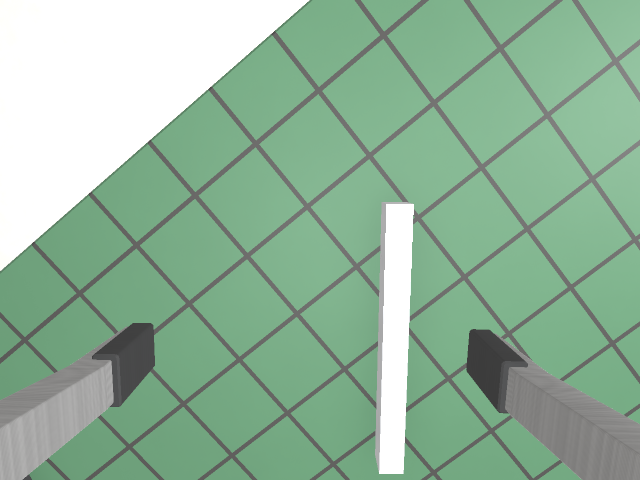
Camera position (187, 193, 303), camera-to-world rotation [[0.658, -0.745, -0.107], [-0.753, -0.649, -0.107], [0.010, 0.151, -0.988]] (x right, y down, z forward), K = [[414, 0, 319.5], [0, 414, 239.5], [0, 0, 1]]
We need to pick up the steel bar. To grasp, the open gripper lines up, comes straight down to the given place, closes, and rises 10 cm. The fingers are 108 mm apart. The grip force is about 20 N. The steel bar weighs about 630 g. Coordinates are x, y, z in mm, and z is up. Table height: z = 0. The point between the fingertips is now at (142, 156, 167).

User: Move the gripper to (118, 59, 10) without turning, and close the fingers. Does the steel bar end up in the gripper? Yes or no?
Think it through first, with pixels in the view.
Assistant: Open fingertips: (317, 365) and (460, 367)
Their height above the table: 10 mm
Way in: clear.
The fingers overlap it by 12 mm from their tips.
Width at the pads: 18 mm
Once gripped, the pads press on it head-on.
Weight: about 630 g
Center of mass: (392, 340), 21 mm horizontally from the middle of where it's gripped
The pads can hold that.
Answer: Yes
